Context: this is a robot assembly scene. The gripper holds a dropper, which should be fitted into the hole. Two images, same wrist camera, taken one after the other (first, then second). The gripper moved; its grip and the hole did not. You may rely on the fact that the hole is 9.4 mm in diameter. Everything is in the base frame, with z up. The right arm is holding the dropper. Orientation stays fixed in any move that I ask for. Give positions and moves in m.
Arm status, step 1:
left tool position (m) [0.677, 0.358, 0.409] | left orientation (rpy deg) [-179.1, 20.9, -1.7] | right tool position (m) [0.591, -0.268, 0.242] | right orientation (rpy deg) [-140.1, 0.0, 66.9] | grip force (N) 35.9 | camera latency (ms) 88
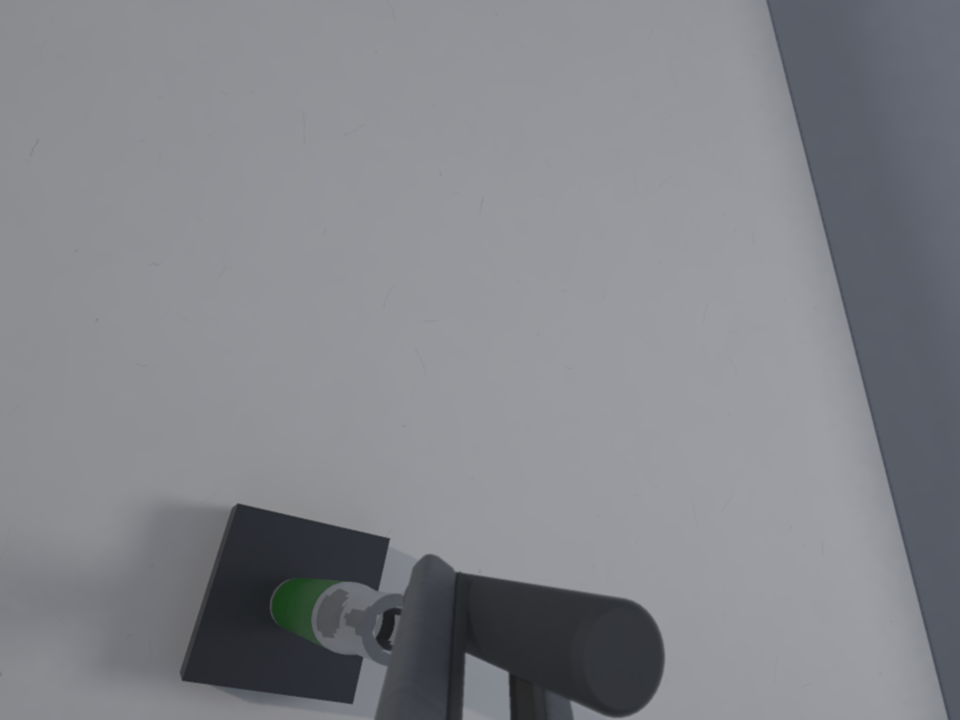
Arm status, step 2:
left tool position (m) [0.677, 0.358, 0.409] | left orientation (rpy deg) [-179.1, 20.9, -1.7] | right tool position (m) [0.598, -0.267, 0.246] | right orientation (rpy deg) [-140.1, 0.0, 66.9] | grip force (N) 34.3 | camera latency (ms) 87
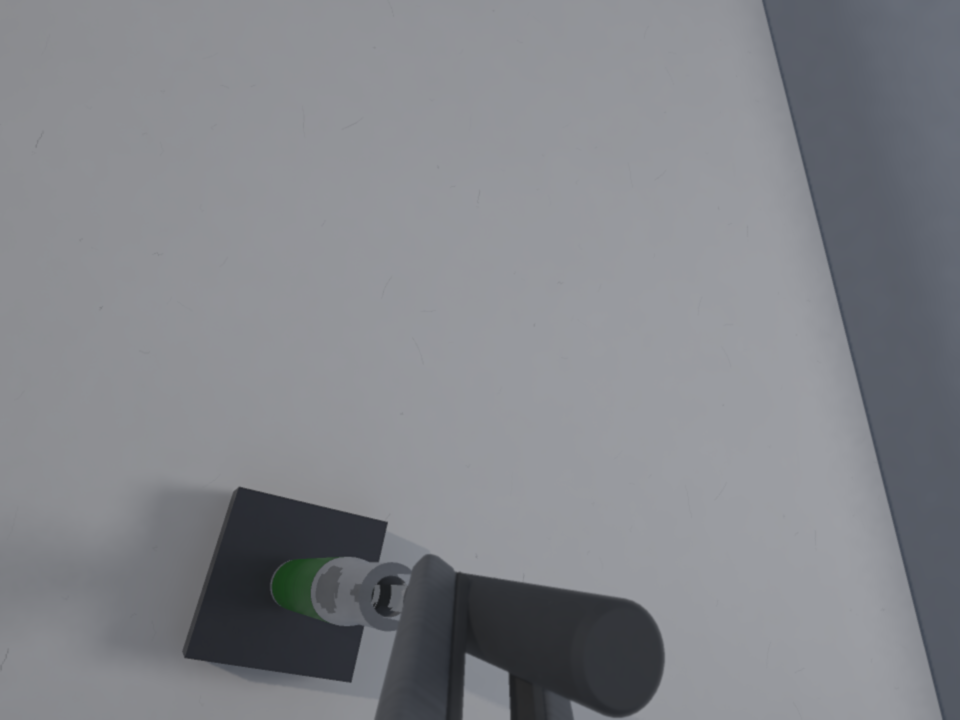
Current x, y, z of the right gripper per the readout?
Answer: [0.598, -0.267, 0.246]
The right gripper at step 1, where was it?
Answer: [0.591, -0.268, 0.242]
